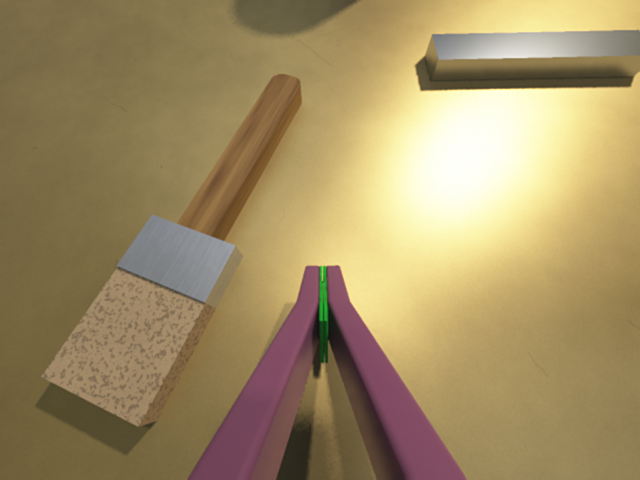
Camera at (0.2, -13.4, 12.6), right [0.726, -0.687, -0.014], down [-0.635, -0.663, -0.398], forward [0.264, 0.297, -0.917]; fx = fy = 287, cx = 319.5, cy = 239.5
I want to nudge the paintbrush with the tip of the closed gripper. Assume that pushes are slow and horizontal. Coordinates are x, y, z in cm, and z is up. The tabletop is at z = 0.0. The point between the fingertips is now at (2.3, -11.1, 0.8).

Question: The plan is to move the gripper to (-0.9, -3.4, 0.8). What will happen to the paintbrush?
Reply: It slides along with almost no turn.

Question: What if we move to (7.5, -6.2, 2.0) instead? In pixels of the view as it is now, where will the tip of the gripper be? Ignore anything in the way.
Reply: (330, 131)

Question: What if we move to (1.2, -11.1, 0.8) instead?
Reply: (304, 301)

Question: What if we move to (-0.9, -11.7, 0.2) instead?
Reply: (275, 350)
